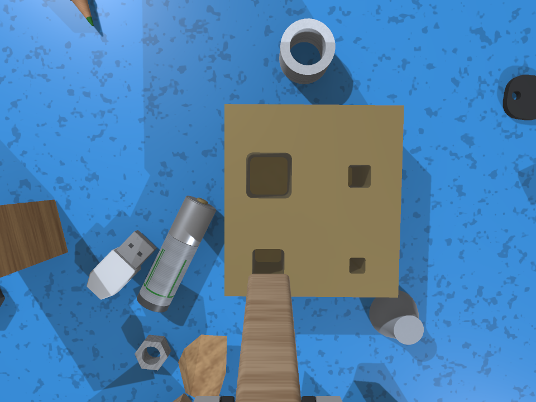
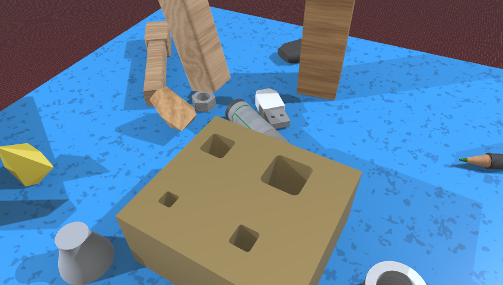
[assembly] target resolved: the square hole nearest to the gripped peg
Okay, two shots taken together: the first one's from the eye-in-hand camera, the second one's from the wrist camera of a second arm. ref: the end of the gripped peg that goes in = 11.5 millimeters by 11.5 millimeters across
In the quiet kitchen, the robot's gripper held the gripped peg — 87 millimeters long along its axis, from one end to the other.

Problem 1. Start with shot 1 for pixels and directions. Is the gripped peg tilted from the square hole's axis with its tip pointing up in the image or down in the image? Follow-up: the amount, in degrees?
15.4° up
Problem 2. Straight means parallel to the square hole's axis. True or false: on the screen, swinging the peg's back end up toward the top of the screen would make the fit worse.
False
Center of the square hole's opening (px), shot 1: [268, 264]
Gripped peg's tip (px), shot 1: [268, 291]
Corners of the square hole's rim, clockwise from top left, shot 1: [252, 248], [284, 249], [284, 280], [252, 280]
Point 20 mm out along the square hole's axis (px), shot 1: [268, 280]
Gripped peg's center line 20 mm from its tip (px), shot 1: [268, 340]
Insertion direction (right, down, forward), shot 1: [0.00, -0.06, 1.00]
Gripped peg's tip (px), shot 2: [211, 83]
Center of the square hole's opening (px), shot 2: [217, 145]
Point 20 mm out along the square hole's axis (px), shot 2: [214, 108]
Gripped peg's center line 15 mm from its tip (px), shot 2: [198, 45]
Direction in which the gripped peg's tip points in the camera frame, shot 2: [0.23, 0.79, 0.57]
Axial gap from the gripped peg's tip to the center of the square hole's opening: 32.0 mm
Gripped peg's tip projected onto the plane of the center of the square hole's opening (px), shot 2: [217, 145]
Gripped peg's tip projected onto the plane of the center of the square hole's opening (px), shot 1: [268, 264]
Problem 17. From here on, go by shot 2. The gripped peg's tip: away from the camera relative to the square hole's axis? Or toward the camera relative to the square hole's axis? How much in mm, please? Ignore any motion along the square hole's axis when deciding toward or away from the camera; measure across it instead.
0.1 mm toward
